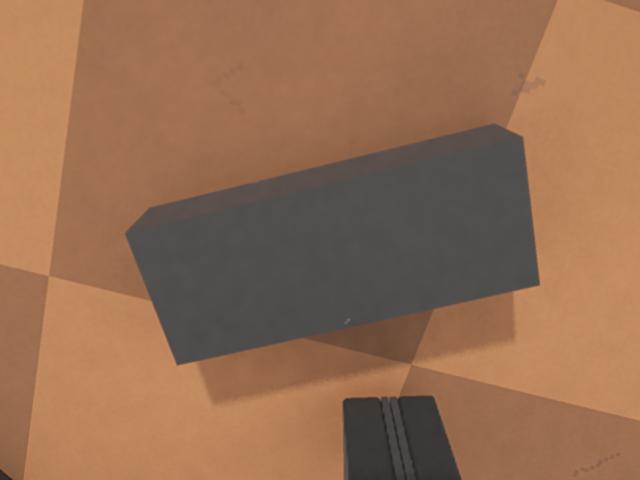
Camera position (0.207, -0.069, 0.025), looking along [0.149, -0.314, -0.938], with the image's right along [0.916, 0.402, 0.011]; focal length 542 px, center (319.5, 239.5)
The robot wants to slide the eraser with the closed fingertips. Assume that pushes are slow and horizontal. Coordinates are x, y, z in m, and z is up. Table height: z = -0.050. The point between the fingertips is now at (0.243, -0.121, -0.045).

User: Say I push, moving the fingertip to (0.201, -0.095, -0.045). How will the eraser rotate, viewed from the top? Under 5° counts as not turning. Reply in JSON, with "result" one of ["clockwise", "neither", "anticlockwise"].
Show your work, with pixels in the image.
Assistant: The push goes from (387, 445) to (193, 209).
In the image, it goes mostly up.
The center of mass is at (335, 244).
The push's line passes left of the center of mass.
Pushing up, left of the center of mass, turns it clockwise.
Answer: {"result": "clockwise"}

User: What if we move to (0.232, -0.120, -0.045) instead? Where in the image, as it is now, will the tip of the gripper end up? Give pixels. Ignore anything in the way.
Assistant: (327, 420)

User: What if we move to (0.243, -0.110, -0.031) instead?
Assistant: (436, 460)
